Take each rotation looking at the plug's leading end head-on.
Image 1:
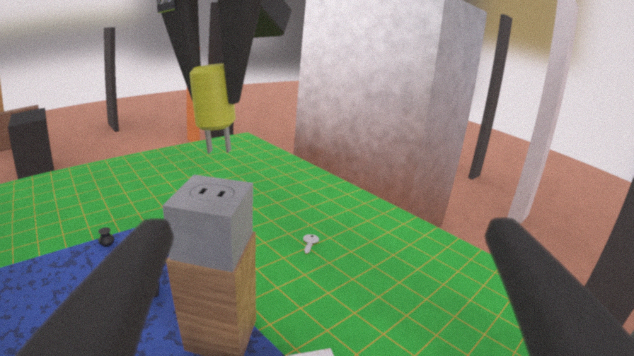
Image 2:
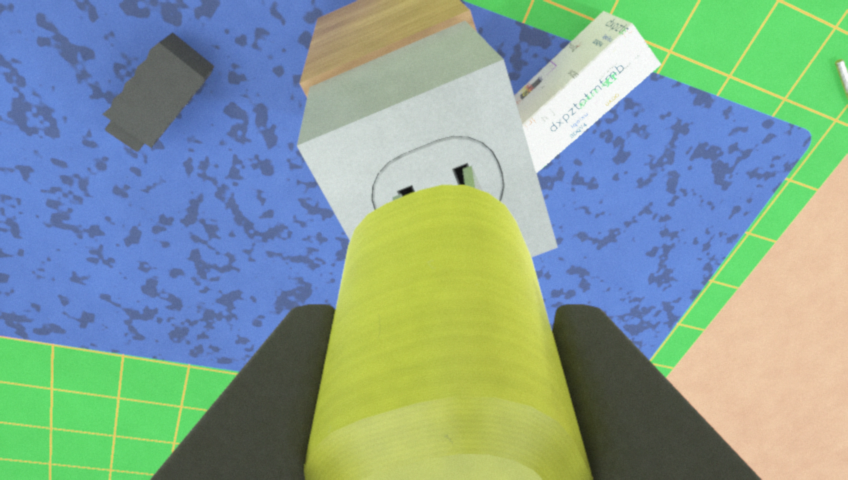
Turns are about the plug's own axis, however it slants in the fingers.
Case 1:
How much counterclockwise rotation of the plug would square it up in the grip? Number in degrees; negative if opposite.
+24
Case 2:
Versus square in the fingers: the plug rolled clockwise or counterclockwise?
clockwise
